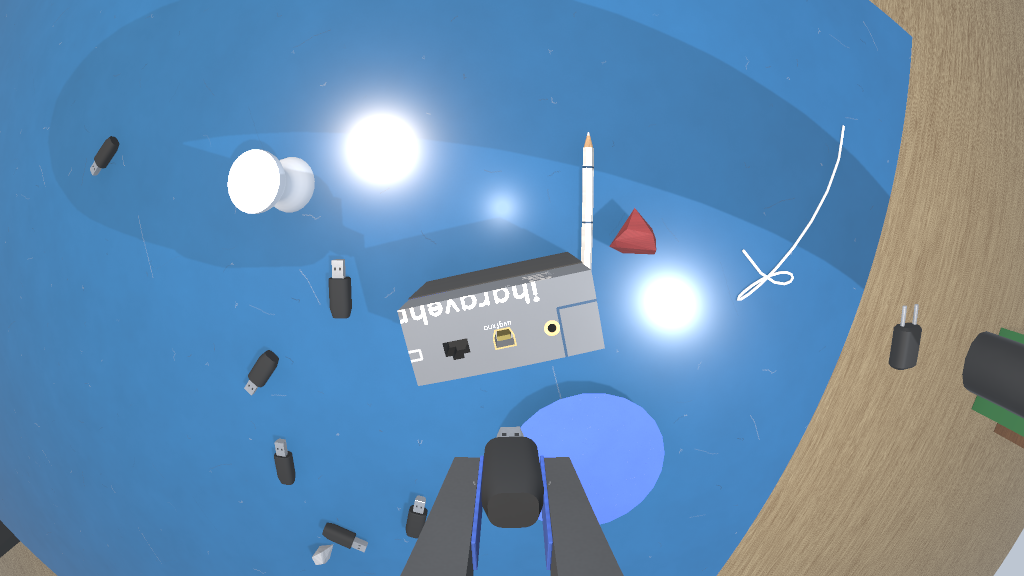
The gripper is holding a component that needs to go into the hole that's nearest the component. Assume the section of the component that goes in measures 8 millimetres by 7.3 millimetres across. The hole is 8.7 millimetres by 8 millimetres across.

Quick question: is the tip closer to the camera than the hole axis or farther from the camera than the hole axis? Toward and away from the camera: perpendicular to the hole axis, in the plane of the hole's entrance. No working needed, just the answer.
farther
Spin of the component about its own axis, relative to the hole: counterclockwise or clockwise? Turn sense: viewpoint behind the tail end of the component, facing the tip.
clockwise
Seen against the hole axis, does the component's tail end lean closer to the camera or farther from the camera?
closer
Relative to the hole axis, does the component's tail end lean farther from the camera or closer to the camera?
closer
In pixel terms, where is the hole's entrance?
(503, 338)
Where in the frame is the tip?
(510, 437)
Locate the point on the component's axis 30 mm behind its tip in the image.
(512, 490)
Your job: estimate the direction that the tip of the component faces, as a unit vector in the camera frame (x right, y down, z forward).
[-0.02, -0.11, 0.99]
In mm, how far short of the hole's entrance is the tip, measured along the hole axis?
83.4 mm
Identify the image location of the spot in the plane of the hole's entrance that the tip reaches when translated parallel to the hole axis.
(508, 352)
